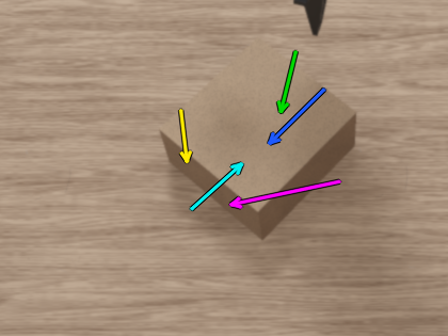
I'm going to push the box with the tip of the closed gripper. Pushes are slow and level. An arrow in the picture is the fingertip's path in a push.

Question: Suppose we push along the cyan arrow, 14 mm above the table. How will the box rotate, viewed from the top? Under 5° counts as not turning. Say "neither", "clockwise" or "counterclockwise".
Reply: neither
